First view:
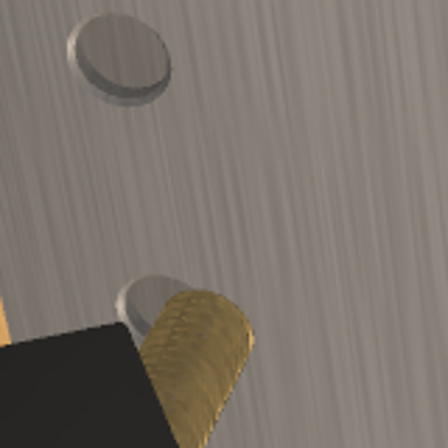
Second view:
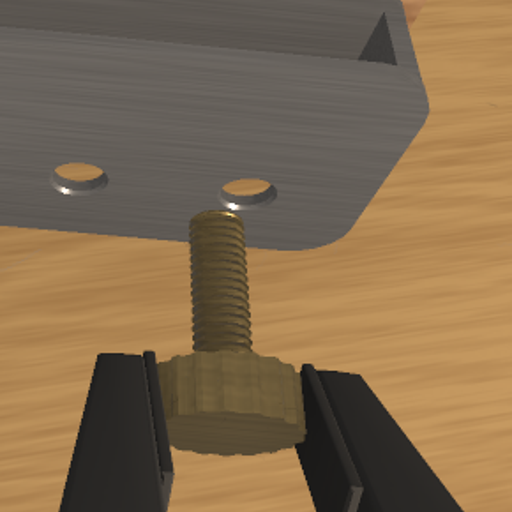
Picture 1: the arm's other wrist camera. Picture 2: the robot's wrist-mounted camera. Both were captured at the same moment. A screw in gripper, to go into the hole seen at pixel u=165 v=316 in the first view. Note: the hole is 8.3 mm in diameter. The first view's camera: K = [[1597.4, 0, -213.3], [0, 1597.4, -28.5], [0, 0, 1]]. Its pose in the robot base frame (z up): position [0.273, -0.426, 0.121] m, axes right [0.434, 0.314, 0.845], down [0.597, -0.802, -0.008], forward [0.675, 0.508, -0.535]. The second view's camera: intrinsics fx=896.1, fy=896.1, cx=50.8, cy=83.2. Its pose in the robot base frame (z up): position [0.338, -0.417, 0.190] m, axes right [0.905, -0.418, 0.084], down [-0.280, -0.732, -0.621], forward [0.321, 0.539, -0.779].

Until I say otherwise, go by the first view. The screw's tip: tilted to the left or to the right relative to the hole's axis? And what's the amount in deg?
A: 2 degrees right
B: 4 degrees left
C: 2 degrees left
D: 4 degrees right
A

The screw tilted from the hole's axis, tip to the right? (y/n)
Yes

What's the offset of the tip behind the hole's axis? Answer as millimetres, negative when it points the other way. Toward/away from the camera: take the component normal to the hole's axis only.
-10.4

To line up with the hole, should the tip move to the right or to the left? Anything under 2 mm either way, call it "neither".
Left
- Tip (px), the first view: (208,326)
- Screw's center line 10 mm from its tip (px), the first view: (168,400)
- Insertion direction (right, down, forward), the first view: [0.48, -0.43, 0.76]
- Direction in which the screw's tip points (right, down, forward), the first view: [0.51, -0.42, 0.75]
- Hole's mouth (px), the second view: (247,194)
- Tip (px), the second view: (216,222)
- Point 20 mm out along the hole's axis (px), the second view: (258,312)
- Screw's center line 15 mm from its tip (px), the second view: (221,321)
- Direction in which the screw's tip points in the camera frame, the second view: [0.07, -0.80, 0.60]
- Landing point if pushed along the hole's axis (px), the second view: (211,162)
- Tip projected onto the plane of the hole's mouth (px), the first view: (241,256)

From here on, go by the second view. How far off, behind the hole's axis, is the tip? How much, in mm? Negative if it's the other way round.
-9.9

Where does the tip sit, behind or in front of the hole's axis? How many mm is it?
9.9 mm in front
